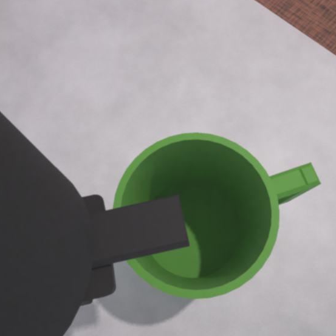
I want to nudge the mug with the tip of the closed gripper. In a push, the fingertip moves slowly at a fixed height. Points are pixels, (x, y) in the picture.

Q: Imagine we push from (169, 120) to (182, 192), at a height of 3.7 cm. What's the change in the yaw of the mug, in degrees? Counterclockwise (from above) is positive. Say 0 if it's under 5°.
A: 7
